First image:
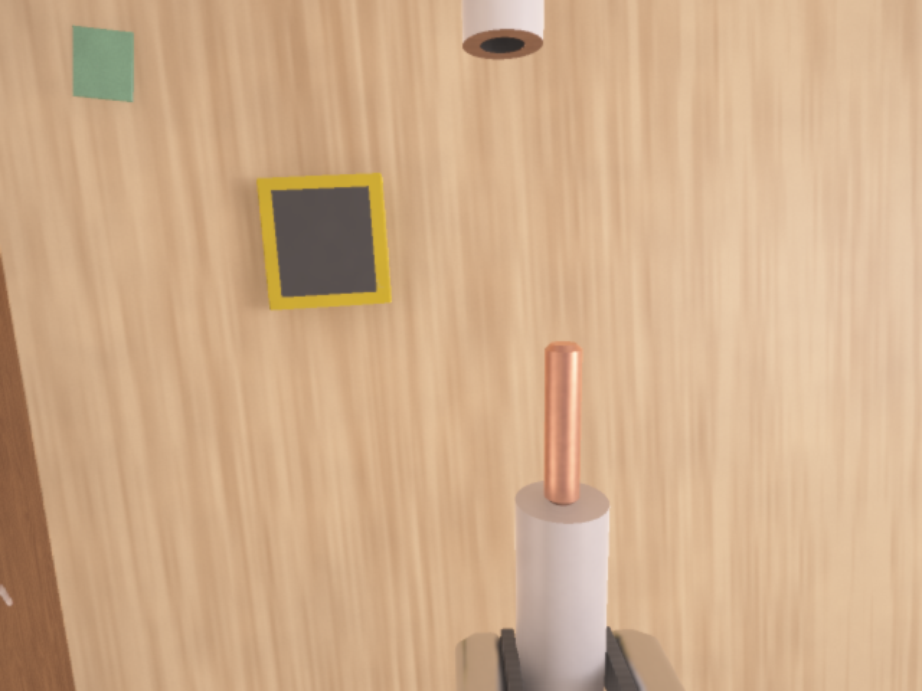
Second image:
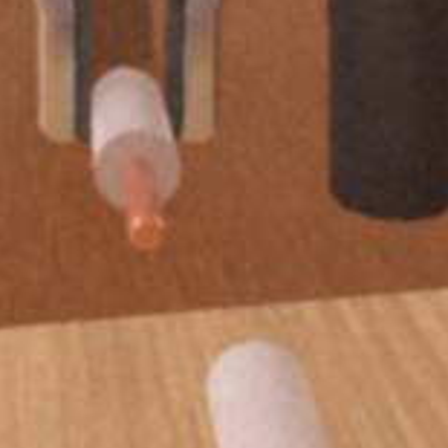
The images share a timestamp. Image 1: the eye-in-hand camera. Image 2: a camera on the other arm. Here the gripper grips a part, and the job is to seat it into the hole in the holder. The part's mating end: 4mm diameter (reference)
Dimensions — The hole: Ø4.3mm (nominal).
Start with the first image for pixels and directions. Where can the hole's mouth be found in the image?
(502, 45)
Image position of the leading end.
(563, 343)
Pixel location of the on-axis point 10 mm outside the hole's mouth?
(502, 155)
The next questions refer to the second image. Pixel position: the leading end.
(148, 233)
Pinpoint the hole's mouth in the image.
(255, 385)
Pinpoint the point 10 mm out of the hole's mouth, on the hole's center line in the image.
(237, 320)
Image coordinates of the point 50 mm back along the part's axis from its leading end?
(124, 92)
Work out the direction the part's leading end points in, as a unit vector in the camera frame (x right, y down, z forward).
[0.01, 0.20, -0.98]
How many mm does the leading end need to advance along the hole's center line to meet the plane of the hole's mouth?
29.1 mm
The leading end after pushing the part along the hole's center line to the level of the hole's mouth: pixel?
(170, 392)
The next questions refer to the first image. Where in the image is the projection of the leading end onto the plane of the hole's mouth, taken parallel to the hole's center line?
(570, 47)
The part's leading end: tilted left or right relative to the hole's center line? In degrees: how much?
Left, 1°
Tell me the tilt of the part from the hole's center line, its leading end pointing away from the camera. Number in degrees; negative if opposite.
0
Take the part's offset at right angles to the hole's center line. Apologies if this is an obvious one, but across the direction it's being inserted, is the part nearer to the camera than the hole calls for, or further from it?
further
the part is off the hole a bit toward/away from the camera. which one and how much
away, 1.7 mm
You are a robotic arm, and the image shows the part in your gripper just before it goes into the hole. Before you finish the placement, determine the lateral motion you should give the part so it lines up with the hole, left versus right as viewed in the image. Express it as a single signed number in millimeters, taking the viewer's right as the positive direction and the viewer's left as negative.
-6.5 mm
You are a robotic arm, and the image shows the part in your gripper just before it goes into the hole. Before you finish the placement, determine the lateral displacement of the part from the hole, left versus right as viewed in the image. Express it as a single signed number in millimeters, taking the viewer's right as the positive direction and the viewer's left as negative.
+6.5 mm
